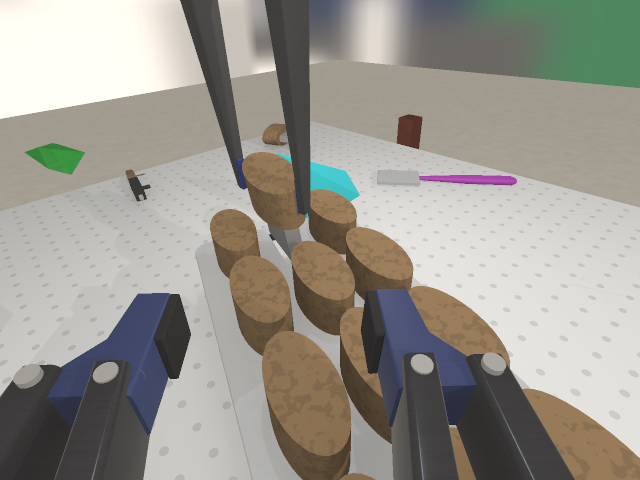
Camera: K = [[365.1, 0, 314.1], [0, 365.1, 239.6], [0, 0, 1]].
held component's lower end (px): [286, 244]
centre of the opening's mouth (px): [287, 246]
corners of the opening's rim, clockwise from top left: [268, 234], [287, 229], [307, 259], [286, 264]
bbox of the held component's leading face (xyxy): [270, 228, 303, 261]
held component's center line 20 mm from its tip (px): [279, 215]
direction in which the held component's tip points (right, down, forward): [0.12, 0.75, 0.65]
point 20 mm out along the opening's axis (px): [283, 216]
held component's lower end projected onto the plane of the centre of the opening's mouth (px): [287, 251]
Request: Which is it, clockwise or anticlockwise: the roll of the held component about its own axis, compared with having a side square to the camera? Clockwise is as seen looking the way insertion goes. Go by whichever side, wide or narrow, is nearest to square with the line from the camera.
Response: anticlockwise
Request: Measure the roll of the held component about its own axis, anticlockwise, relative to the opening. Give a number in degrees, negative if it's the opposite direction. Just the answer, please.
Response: 5
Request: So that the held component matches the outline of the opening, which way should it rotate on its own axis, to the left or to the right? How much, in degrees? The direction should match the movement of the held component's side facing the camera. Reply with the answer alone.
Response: 5° left
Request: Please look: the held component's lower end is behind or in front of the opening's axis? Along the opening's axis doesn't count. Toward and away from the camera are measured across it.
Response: in front
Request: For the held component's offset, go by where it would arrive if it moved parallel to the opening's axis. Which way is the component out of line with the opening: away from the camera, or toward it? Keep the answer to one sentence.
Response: It is out of line toward the camera.
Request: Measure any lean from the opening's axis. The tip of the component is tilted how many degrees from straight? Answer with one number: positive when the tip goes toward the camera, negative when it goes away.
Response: -7°
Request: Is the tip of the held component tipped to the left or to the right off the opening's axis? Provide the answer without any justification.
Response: right
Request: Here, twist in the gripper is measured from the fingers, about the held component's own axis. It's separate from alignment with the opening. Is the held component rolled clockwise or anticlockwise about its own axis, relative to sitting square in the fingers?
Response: clockwise
